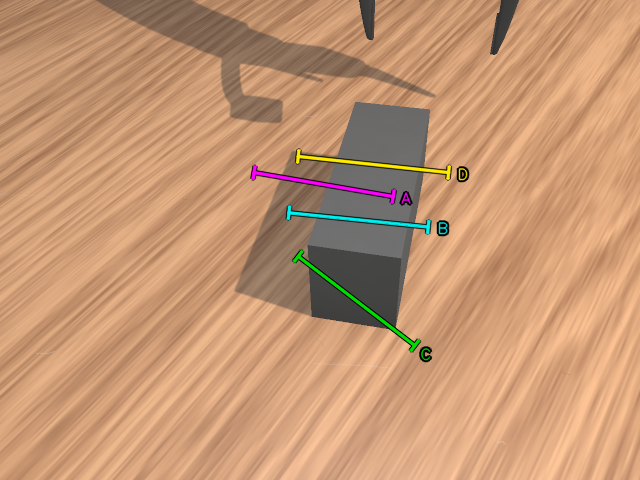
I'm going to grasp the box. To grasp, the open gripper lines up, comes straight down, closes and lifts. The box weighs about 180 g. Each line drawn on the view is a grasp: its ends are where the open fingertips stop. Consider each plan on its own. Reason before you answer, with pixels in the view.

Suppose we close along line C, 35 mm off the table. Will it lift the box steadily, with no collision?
Open fingertips: (298, 256) and (414, 345)
Way in: clear.
The fingers overlap it by 38 mm from their tips.
They meet a corner or a slope.
That's too steep for friction to hold.
Answer: No.

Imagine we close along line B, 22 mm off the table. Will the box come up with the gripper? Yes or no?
Open fingertips: (288, 212) and (428, 227)
Way in: clear.
The fingers overlap it by 51 mm from their tips.
Width at the pads: 59 mm
Once gripped, the pads press on it head-on.
Weight: about 180 g
Center of mass: (373, 207), 1 mm horizontally from the middle of where it's gripped
The pads can hold that.
Answer: Yes
